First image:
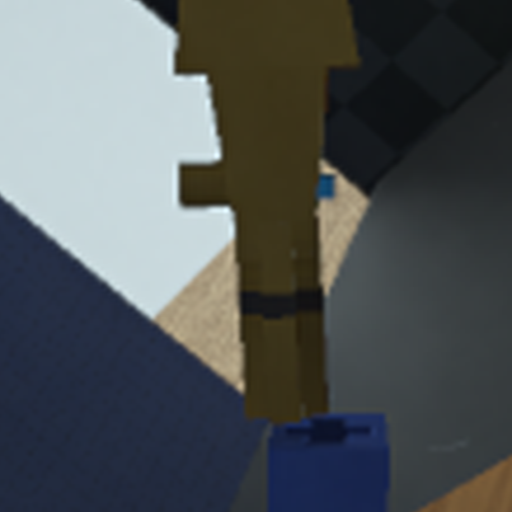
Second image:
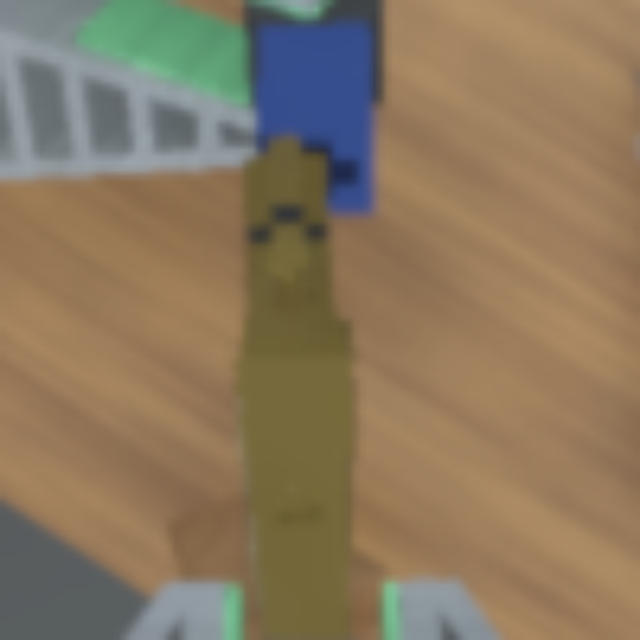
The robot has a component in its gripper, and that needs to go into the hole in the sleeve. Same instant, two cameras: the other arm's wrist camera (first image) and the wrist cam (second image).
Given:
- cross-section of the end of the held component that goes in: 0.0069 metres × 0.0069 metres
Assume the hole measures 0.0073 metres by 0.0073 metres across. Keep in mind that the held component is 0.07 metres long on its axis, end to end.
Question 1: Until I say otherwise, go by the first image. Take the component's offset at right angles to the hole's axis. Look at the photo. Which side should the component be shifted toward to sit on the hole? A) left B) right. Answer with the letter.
B

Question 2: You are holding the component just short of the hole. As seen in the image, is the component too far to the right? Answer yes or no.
No

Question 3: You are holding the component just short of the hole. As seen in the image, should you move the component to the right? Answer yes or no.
Yes

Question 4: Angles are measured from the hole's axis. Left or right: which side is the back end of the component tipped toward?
Left

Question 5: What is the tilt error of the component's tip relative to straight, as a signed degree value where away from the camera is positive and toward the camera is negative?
-2.3°

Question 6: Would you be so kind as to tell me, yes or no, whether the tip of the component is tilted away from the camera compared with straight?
No

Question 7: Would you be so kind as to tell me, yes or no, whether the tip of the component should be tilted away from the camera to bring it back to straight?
Yes

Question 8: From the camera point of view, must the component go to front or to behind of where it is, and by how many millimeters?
To behind, 2.6 mm

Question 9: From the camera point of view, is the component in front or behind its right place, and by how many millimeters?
In front, 2.6 mm
